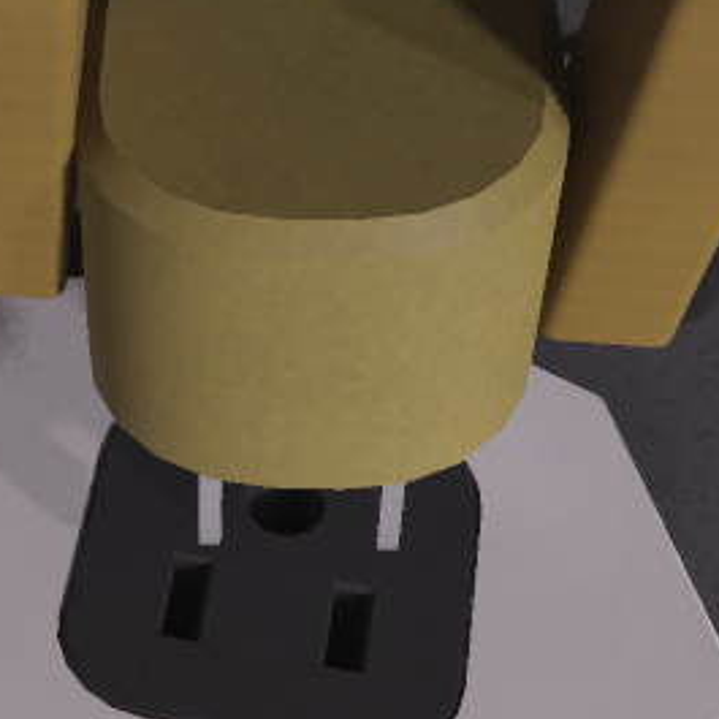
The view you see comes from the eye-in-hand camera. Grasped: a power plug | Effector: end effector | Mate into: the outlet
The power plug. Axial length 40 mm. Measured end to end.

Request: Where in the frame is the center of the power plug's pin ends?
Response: (298, 463)
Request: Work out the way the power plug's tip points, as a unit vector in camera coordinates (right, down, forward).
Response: [0.08, 0.65, 0.76]
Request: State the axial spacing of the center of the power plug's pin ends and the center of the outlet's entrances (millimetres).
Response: 11.2 mm
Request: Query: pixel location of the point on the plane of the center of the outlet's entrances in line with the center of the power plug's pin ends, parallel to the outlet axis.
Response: (280, 552)
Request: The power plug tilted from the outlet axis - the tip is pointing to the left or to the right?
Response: Right
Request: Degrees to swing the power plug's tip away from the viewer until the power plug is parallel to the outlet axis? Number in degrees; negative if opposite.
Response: 0
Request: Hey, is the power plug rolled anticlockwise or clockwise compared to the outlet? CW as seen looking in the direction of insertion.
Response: Anticlockwise
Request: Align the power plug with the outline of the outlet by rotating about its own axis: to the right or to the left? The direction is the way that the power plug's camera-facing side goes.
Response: Left
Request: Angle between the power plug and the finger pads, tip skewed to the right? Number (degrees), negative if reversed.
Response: 5
